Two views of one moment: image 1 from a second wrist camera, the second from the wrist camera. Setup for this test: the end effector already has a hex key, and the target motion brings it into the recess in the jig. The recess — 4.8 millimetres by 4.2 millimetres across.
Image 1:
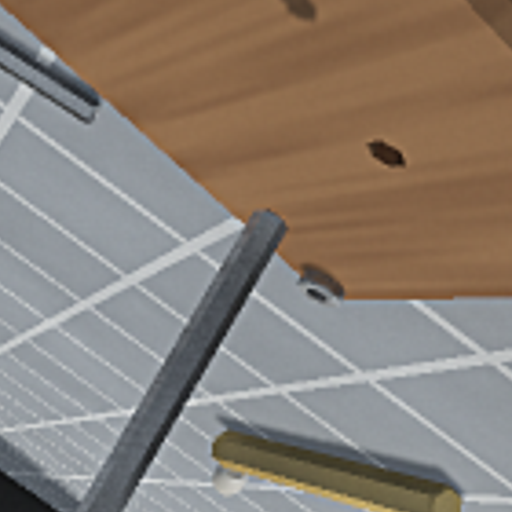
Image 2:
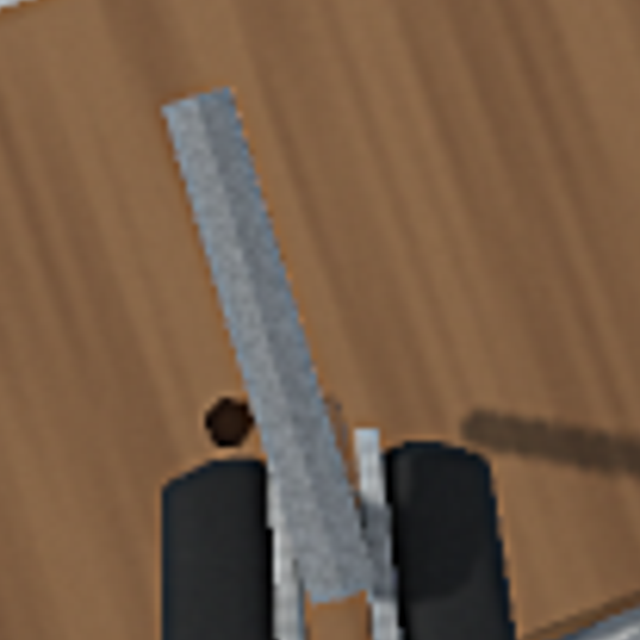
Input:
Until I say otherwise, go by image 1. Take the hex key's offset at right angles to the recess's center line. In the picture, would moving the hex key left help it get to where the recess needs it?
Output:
No
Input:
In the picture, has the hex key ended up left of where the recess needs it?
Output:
Yes
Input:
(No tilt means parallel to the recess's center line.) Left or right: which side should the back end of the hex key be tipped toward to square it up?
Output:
Left
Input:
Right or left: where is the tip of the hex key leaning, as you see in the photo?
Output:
left
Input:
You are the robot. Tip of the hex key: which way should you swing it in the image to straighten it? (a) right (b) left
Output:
a
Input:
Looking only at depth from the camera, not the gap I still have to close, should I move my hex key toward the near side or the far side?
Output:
Toward the far side.
